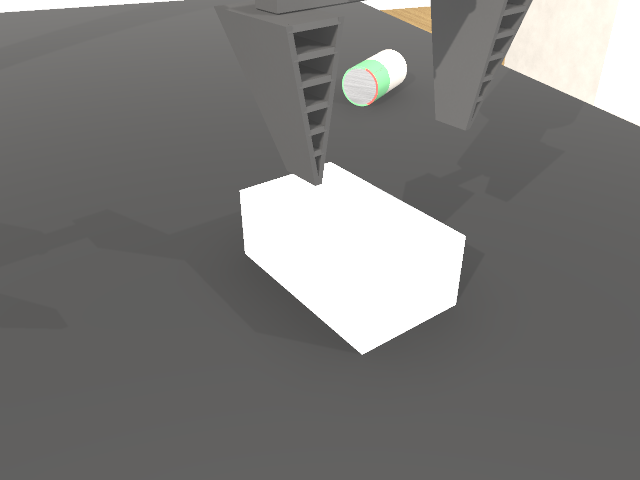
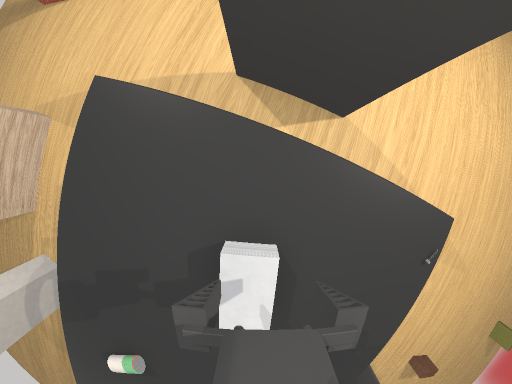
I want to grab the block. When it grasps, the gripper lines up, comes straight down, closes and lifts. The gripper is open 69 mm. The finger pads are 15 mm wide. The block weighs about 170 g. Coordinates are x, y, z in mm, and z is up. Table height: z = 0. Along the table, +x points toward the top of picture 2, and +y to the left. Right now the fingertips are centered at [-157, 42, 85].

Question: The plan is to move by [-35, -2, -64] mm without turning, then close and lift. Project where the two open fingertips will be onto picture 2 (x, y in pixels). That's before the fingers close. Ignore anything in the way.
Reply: [234, 285] and [299, 286]

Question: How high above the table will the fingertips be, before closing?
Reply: 21 mm

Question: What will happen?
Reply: A finger hits the block on the way in.

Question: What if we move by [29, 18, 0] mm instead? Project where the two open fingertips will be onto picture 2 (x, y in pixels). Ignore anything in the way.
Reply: [193, 251] and [291, 255]

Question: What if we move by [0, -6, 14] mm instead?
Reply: [226, 298] and [325, 298]

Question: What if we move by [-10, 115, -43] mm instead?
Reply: [122, 264] and [182, 272]

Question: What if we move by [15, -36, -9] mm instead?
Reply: [269, 266] and [355, 263]
